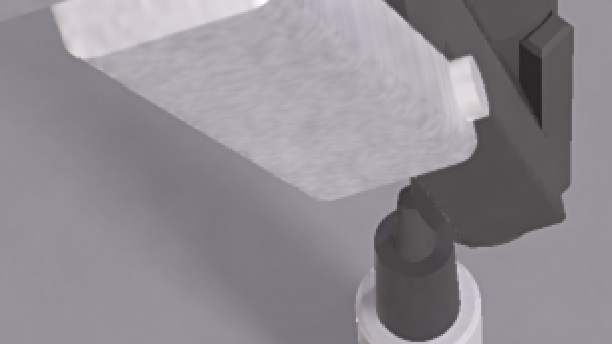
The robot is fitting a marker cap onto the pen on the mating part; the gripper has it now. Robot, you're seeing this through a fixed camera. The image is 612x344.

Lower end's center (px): (482, 183)
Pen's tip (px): (411, 197)
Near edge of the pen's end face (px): (411, 209)
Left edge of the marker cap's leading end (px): (410, 186)
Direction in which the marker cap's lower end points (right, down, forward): [0.00, 0.41, 0.91]
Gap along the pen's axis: 4.8 mm
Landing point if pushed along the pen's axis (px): (482, 205)
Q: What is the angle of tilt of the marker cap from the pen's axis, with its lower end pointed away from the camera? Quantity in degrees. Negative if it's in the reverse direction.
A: 0
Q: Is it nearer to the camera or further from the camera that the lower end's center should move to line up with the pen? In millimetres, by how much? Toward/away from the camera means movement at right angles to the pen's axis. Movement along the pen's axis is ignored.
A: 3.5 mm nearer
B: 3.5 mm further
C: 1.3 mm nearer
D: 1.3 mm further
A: D
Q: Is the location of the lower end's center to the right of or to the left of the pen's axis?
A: Right
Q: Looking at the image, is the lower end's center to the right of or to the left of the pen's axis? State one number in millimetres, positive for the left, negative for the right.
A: -6.8
